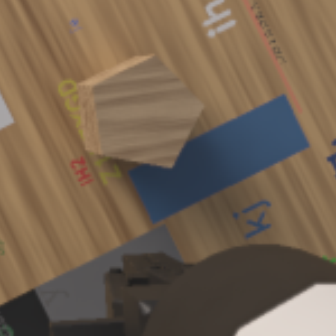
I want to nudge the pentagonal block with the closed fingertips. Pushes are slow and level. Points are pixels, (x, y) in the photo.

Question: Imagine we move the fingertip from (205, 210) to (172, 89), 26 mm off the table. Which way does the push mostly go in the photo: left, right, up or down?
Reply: up

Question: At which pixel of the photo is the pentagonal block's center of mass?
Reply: (134, 112)

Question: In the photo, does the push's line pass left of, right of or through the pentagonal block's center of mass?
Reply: Right of it

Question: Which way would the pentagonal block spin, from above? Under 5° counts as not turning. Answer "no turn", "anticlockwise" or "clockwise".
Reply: anticlockwise
